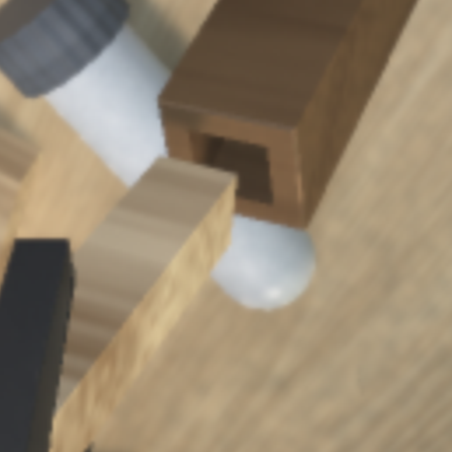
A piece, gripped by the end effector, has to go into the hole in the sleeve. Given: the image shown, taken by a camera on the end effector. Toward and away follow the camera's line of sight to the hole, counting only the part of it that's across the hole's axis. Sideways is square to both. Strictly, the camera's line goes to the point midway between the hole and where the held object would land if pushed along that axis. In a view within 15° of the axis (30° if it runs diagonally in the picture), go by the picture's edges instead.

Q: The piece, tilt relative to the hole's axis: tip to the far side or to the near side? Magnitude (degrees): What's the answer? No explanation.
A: far side, 17 degrees
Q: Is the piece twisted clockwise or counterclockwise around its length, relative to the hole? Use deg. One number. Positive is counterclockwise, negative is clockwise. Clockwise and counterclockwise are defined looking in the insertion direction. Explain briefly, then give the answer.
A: Across its tip, its midline runs from (157, 190) to (233, 210)
Matched to the hole, that would run from (157, 192) to (233, 207)
So it's rolled about 4° clockwise
Answer: -4
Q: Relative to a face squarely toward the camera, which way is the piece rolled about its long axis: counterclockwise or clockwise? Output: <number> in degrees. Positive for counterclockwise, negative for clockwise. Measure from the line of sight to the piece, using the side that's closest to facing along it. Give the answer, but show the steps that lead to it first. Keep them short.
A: Across its tip, its midline runs from (157, 190) to (233, 210)
Square to the camera, that would run from (162, 174) to (227, 225)
So it's rolled about 28° counterclockwise
Answer: +28
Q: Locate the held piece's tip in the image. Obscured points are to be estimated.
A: (195, 200)
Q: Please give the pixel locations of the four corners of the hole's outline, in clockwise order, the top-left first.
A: (188, 129), (267, 146), (274, 205), (198, 188)
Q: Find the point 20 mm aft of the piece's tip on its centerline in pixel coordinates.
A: (127, 287)
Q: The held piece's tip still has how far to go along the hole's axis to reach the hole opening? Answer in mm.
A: 6.1 mm
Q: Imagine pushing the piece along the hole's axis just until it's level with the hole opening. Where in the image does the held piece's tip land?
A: (214, 164)
